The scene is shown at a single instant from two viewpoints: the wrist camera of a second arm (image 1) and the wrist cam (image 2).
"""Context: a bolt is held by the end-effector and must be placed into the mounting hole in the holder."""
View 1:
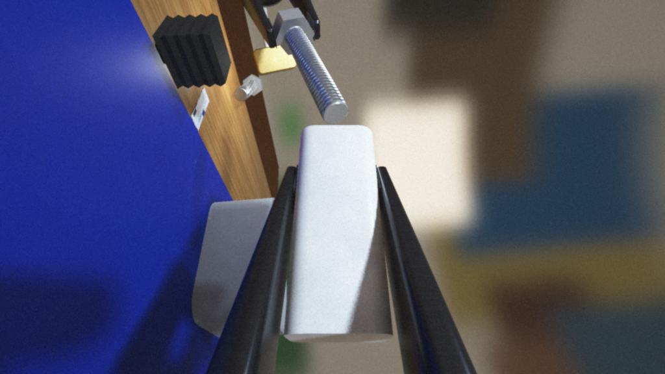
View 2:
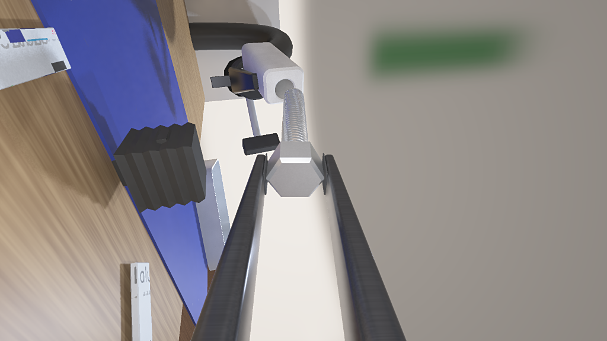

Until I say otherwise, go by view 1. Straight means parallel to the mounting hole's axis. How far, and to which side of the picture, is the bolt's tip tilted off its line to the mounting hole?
20° to the right

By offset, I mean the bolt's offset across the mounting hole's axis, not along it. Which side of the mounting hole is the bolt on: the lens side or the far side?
the far side

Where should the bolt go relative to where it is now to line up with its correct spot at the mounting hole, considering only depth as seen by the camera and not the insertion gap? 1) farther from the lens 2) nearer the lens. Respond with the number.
2
